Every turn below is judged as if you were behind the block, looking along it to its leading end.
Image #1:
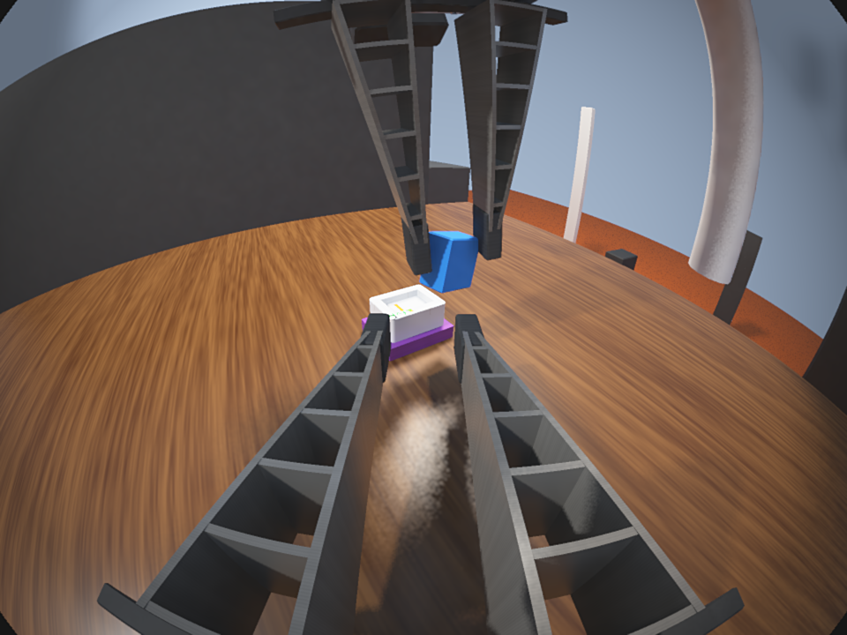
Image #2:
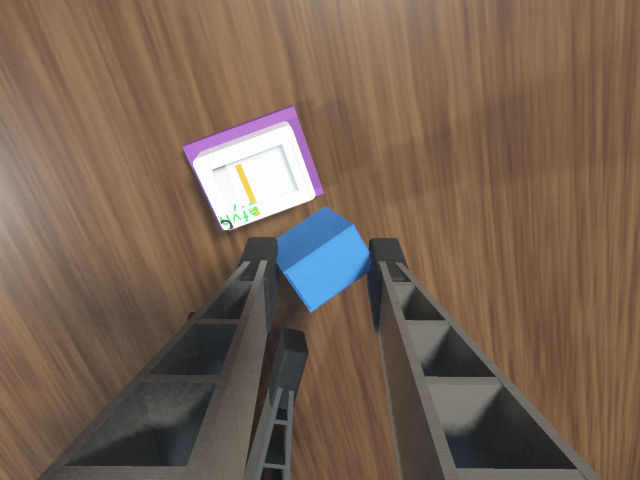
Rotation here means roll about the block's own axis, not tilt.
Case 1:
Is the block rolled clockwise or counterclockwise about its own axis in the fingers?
Counterclockwise
